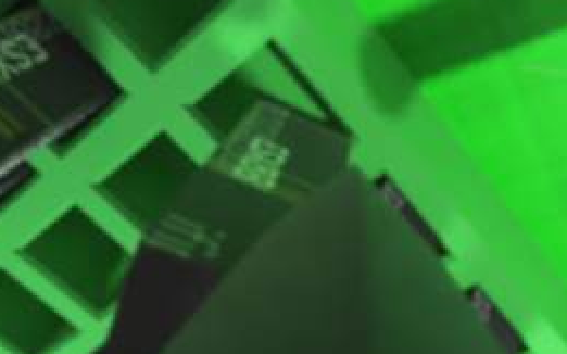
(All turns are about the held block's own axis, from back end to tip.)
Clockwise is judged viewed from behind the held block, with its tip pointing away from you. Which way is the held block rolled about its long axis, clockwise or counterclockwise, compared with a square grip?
counterclockwise
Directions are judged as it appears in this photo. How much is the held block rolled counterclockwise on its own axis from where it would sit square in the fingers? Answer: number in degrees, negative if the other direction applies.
27
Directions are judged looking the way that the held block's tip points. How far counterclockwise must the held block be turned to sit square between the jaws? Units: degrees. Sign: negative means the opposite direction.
-27
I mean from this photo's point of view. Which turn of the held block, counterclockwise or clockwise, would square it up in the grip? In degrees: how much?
clockwise, 27 degrees
